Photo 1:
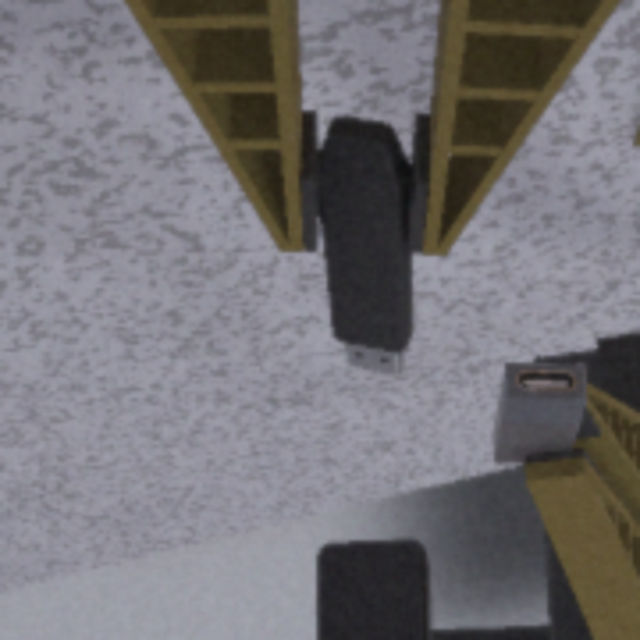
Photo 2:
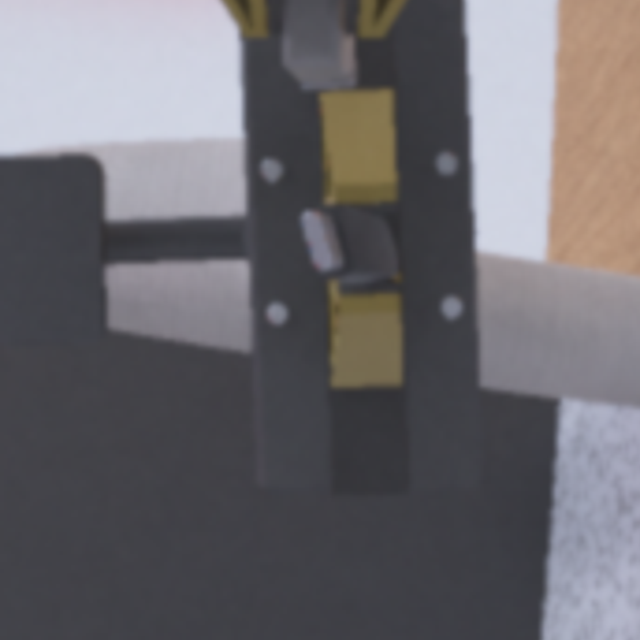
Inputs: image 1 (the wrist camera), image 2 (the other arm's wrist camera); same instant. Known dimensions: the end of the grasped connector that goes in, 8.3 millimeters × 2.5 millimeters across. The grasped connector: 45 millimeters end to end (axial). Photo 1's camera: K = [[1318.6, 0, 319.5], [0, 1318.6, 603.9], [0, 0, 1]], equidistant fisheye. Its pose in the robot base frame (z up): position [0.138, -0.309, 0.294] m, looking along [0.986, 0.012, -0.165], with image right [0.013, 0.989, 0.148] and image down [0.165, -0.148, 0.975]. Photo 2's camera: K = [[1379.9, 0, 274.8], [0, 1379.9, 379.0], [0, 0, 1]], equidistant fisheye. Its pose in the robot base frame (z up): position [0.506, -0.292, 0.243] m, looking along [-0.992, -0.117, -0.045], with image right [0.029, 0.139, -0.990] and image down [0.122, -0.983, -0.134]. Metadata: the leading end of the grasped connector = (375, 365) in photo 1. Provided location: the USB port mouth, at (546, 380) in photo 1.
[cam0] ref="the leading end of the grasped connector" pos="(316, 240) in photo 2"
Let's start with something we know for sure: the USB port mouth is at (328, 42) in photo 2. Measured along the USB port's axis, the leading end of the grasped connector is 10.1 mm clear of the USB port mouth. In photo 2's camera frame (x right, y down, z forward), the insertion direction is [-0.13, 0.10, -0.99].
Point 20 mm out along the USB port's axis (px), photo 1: (563, 312)
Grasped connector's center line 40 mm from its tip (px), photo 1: (362, 161)
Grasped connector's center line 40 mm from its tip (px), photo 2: (377, 249)
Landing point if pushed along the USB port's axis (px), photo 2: (308, 240)
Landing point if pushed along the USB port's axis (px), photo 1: (375, 397)
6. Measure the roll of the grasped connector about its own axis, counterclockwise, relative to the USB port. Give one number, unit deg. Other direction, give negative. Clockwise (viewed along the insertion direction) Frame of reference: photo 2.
-15
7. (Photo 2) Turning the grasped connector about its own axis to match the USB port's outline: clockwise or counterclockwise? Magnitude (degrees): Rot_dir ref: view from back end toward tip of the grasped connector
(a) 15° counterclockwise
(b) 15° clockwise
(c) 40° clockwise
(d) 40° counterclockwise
a
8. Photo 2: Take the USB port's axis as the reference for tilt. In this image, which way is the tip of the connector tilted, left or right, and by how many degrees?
Left, 9 degrees
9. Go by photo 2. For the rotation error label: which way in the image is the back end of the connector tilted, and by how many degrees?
Right, 9°
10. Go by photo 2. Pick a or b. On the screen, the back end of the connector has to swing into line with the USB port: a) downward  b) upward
b
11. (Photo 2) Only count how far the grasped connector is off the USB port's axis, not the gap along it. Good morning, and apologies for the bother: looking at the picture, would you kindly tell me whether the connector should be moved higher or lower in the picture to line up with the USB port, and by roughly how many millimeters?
Higher, by 26 mm
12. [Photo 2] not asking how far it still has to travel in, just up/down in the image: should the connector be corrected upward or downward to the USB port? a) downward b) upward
b
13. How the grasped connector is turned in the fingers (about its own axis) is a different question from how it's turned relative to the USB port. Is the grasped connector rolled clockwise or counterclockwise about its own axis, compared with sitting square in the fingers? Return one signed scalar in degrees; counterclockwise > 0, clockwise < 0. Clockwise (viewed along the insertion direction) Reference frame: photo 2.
-15
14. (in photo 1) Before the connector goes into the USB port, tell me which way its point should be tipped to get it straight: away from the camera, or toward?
Away
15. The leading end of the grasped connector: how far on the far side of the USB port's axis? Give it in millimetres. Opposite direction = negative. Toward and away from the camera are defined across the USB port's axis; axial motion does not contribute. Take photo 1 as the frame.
-7
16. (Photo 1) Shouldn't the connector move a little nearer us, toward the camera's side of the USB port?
No
